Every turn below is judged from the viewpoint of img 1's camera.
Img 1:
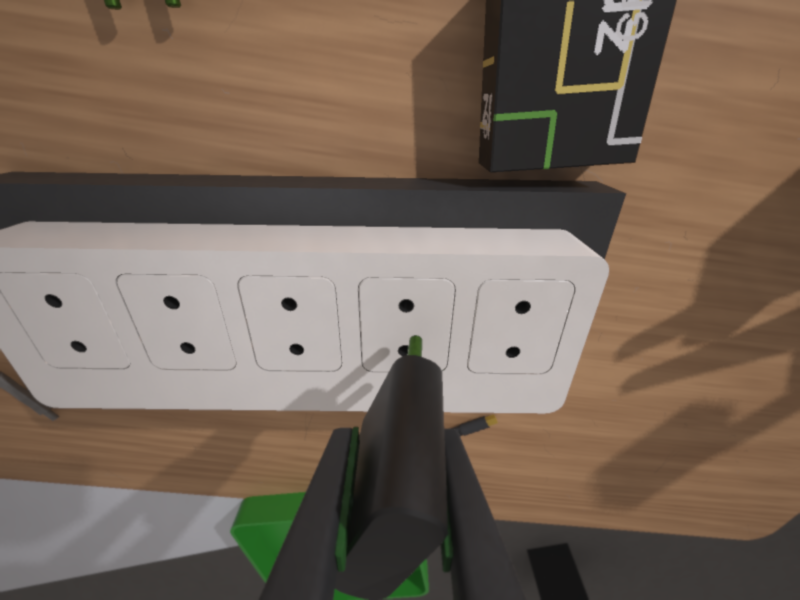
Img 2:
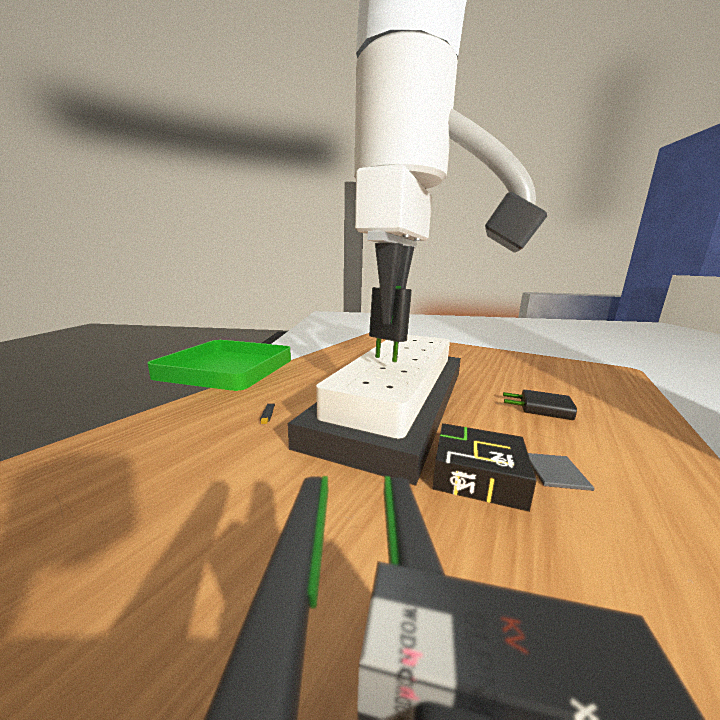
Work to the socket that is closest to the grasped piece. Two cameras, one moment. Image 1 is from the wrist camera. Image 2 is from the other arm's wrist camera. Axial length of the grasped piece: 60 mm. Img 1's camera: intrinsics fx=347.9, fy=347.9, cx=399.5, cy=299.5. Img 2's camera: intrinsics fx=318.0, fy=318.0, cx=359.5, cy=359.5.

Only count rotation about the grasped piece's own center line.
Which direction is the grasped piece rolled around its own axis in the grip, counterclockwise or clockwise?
Clockwise
